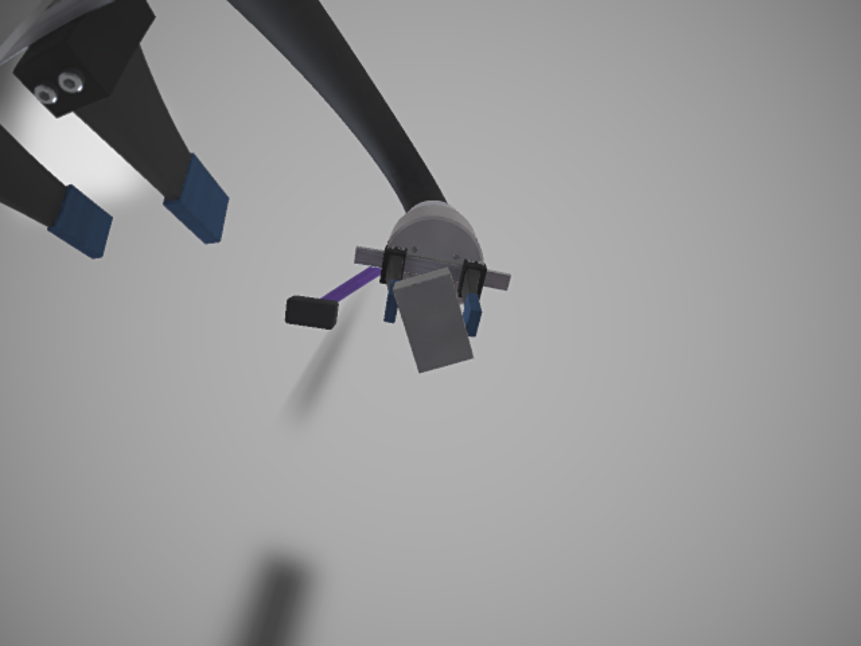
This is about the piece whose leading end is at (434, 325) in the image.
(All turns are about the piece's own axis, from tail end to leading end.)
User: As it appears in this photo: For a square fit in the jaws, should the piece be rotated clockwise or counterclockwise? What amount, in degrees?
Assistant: 27° clockwise
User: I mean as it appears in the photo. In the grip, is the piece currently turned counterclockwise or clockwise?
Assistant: Counterclockwise
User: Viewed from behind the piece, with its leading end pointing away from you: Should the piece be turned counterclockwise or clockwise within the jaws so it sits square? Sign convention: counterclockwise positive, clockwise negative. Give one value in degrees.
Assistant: 27
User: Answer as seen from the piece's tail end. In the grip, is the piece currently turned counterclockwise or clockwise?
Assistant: Clockwise
